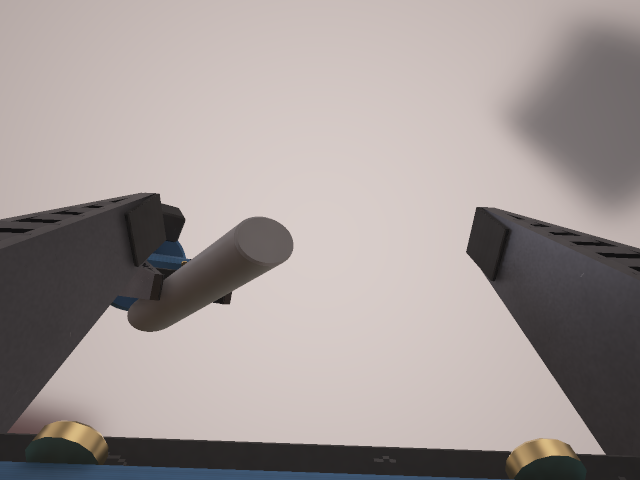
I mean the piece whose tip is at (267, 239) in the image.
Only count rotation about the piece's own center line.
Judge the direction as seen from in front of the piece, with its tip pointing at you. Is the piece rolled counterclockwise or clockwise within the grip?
counterclockwise
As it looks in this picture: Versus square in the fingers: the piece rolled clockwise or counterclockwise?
counterclockwise
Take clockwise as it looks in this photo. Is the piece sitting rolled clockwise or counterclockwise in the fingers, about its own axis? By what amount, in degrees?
counterclockwise, 19°
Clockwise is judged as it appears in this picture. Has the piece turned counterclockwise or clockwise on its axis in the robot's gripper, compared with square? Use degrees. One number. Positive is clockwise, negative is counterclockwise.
-19
